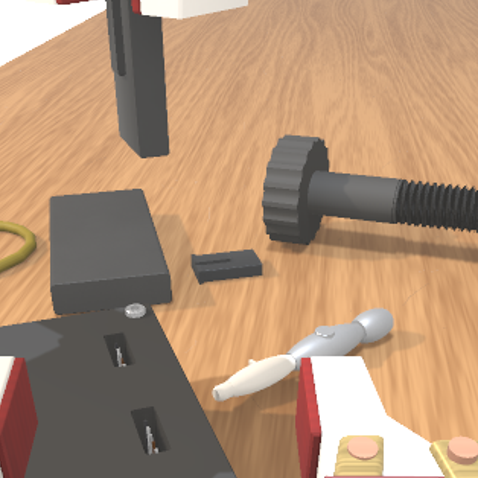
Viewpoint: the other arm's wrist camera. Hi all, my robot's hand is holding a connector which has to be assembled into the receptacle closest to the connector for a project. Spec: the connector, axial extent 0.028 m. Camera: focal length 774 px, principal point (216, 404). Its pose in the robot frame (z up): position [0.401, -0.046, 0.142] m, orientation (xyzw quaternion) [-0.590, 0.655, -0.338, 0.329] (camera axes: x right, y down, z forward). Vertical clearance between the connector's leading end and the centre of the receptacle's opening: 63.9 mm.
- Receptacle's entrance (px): (150, 429)
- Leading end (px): (143, 146)
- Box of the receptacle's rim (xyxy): [129, 406, 171, 454]
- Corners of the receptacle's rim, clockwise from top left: (129, 410), (154, 406), (171, 449), (145, 454)
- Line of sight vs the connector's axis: 77°
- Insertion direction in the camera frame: [0.03, 0.83, 0.56]
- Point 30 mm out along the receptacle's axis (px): (138, 313)
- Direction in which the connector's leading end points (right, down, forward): [0.03, 0.85, 0.53]
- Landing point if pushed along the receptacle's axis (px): (166, 424)
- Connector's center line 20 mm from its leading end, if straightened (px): (133, 28)
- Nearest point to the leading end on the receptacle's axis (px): (122, 149)
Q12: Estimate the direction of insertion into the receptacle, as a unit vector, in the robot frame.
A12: [0.00, 0.00, -1.00]
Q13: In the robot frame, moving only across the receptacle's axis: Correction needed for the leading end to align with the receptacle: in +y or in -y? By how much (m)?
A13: +y, 0.0039 m
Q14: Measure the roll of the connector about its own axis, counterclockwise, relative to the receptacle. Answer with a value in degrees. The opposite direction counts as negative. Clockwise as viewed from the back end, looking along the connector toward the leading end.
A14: 2
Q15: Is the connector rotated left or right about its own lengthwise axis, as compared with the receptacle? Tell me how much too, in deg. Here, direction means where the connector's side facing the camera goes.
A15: Right, 2°
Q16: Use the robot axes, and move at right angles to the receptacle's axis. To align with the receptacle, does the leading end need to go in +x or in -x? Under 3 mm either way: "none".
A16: none
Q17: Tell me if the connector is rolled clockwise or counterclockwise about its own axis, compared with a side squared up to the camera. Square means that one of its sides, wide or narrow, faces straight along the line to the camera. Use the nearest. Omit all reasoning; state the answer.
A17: Counterclockwise
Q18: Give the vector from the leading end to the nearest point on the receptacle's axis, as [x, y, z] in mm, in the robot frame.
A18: [-1.5, 3.9, 0.0]
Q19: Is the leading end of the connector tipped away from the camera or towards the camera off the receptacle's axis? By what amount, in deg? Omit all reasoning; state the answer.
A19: Towards, 2°
